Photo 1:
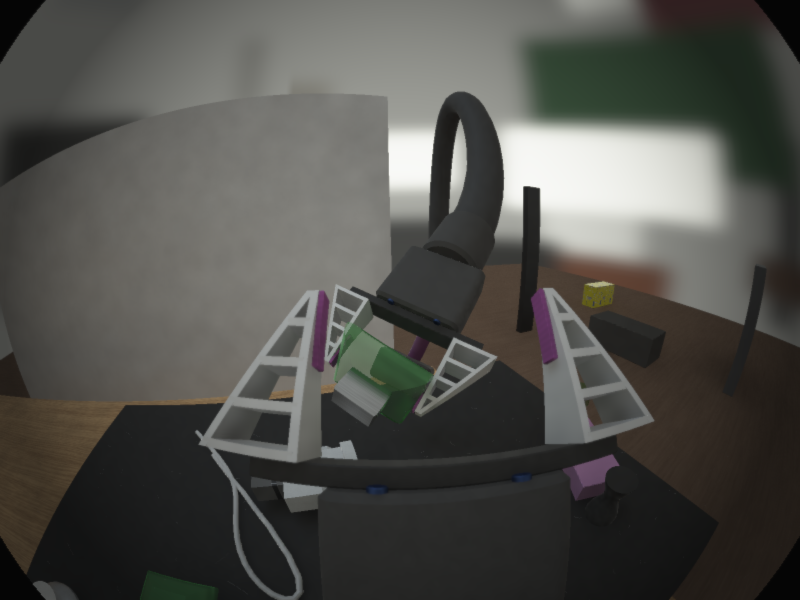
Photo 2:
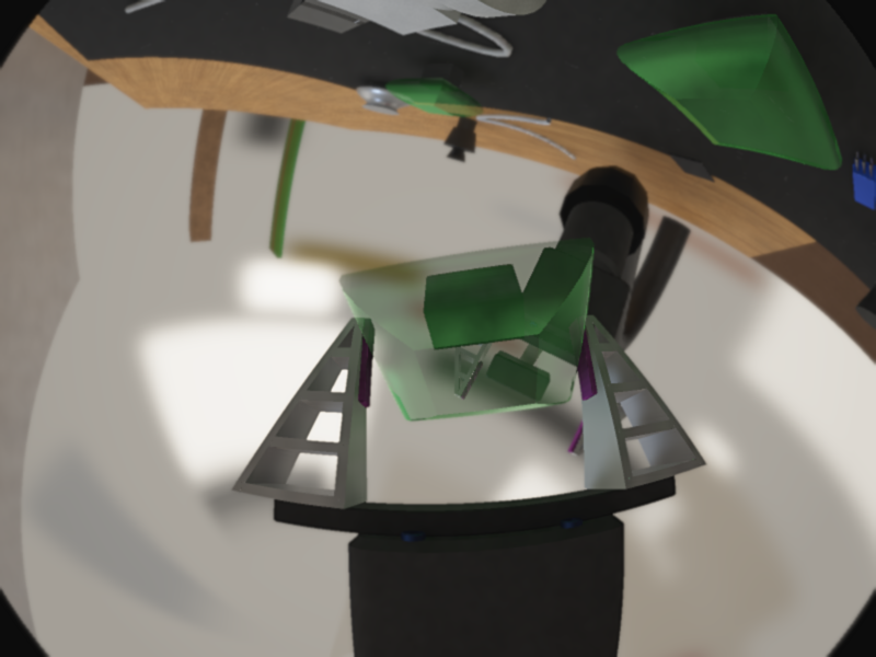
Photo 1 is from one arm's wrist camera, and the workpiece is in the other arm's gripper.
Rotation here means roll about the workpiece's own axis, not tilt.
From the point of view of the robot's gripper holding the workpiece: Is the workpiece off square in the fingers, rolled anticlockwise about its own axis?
yes

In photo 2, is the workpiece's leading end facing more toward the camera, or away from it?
away

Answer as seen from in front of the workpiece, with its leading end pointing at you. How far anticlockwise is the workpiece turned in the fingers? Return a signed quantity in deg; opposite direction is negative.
-11

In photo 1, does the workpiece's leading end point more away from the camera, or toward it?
toward
